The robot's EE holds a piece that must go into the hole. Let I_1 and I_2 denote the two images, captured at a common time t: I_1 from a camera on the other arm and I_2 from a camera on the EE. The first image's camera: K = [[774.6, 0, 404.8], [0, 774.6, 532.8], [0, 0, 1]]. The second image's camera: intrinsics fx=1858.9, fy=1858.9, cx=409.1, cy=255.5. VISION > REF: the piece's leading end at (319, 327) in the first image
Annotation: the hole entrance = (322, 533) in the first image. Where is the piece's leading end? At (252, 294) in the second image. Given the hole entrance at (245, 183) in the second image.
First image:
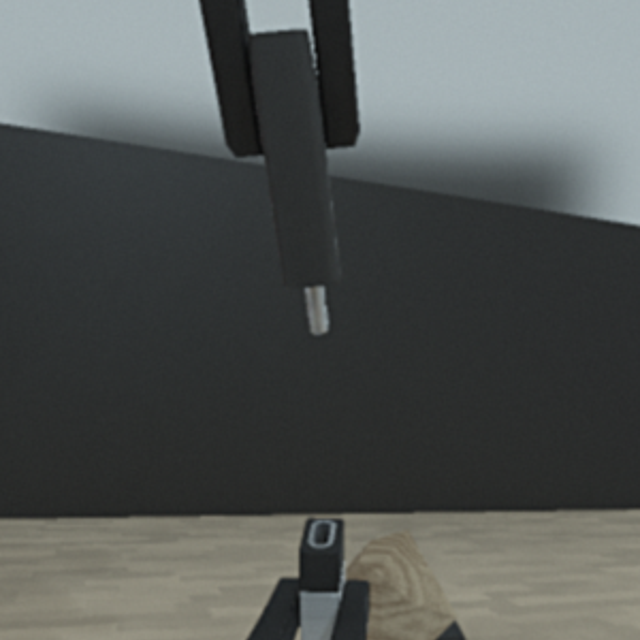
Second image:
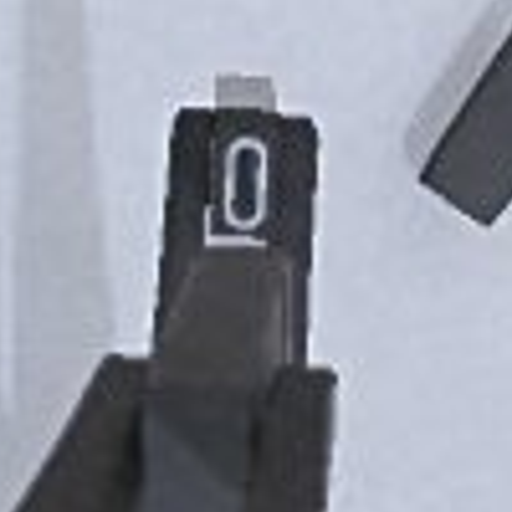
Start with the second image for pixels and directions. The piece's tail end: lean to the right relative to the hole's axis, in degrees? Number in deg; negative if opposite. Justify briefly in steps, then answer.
Leading end at (252, 294)
30 mm back along its center line: (210, 430)
If it were straight, that would be at (261, 432)
The difference has a component of 50.7 px to the left
At about 13.64 px/mm, that's 50.7 / 13.64 = 3.7 mm
Its tail end leans asin(3.7 / 30) = 7° that way, so its leading end points to the right
=> -7

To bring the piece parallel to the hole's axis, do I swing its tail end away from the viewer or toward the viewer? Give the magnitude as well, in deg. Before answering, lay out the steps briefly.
If it were straight, the piece would be seen about 20° from end-on
It's seen about 20° from end-on
Its tail end leans 20 - 20 = 0°
=> 0°

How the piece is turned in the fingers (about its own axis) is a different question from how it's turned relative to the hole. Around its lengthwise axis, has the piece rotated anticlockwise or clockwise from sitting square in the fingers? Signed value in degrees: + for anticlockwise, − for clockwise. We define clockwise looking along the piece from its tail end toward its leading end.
3

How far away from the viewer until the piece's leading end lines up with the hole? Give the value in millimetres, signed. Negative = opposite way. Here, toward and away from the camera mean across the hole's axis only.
0.0

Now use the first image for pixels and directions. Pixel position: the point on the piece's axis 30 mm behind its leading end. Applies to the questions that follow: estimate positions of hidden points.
(289, 100)

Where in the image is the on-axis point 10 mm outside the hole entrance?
(321, 479)

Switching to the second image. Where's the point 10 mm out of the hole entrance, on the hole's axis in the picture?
(247, 211)

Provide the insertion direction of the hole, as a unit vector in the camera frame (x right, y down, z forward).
[-0.10, -0.32, 0.94]

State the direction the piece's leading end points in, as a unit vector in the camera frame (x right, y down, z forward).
[0.02, -0.31, 0.95]

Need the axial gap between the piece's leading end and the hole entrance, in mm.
34.8 mm

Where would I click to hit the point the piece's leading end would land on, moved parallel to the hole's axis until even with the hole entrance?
(245, 183)

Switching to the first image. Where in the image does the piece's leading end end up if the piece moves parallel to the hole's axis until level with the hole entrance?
(321, 533)

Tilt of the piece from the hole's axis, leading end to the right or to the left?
right

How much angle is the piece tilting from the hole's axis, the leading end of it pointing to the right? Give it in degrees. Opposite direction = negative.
7
